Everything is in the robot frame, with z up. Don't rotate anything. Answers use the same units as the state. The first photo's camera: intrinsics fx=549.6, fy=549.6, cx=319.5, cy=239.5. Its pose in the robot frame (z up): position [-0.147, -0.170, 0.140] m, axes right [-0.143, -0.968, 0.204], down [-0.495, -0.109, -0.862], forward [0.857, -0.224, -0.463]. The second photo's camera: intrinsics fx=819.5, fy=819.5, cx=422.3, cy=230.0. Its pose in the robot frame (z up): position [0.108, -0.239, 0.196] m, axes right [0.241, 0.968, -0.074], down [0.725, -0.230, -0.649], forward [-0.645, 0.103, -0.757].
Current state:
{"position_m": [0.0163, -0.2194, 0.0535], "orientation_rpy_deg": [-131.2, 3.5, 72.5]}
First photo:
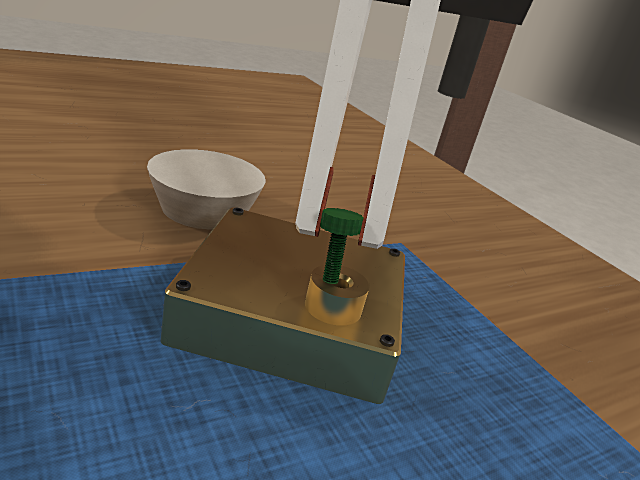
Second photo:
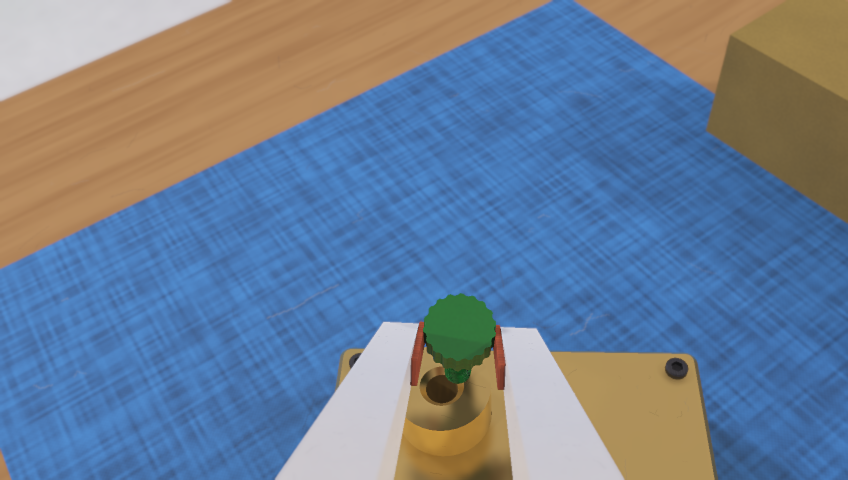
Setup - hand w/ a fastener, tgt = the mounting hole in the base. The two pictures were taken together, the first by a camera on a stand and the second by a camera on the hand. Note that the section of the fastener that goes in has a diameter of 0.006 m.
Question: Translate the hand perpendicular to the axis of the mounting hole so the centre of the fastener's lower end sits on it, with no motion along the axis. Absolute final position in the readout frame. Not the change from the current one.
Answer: [0.0184, -0.2237, 0.0535]
